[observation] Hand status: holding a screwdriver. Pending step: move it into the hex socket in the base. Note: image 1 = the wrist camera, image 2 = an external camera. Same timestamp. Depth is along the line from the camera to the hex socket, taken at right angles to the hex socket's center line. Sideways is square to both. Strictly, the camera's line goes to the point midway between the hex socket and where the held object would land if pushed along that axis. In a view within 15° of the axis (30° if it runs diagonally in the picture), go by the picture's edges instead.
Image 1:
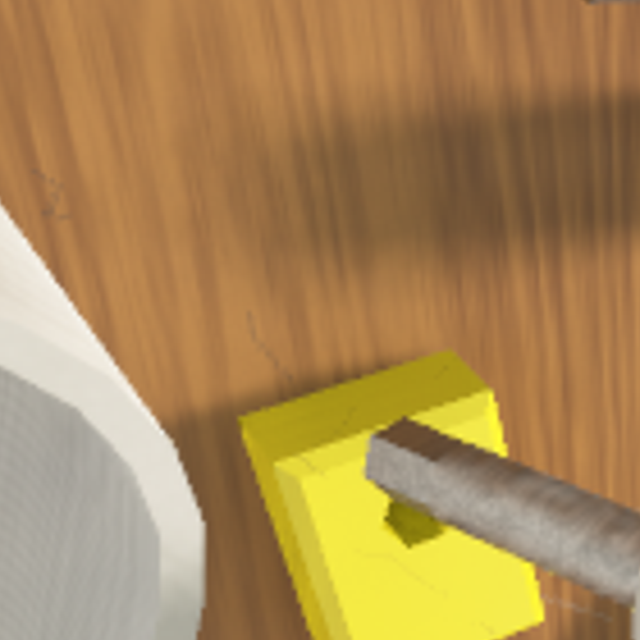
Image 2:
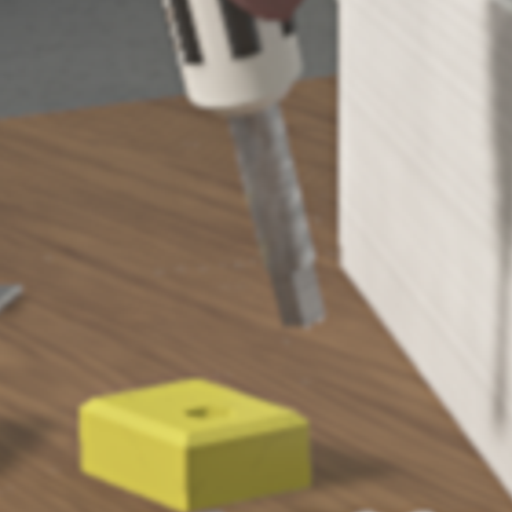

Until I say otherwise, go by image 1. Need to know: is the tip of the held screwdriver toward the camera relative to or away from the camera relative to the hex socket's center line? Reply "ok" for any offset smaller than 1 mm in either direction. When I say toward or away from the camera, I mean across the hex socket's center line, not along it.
Toward
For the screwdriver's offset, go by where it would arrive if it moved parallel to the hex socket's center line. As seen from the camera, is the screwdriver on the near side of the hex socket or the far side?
near
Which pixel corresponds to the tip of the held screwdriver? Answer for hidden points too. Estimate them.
(394, 455)
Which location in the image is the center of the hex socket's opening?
(419, 514)
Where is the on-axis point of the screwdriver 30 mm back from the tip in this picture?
(617, 552)
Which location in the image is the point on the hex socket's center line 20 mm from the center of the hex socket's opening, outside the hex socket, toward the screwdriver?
(497, 605)
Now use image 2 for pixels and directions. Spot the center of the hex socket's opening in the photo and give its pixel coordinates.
(208, 412)
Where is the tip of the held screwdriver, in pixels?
(303, 319)
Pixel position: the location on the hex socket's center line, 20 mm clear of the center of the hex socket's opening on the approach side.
(205, 292)
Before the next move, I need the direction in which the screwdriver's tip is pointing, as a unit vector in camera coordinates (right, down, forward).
[0.31, 0.84, 0.44]
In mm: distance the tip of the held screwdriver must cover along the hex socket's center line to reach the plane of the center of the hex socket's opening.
18.2 mm
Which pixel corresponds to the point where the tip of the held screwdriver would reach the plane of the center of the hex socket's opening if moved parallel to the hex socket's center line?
(304, 430)
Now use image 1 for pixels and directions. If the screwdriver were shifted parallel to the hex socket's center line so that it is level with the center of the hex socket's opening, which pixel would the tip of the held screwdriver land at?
(322, 375)
